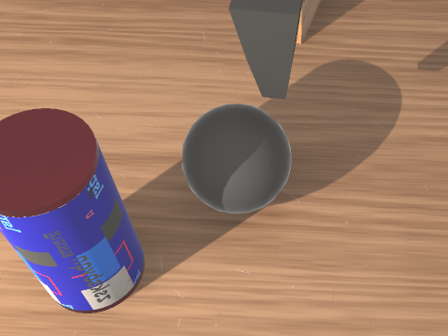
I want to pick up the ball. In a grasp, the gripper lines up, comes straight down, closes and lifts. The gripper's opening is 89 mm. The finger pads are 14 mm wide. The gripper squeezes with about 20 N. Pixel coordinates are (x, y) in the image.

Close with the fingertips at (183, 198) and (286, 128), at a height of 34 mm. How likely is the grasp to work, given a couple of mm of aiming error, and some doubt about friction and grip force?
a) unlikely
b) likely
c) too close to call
b
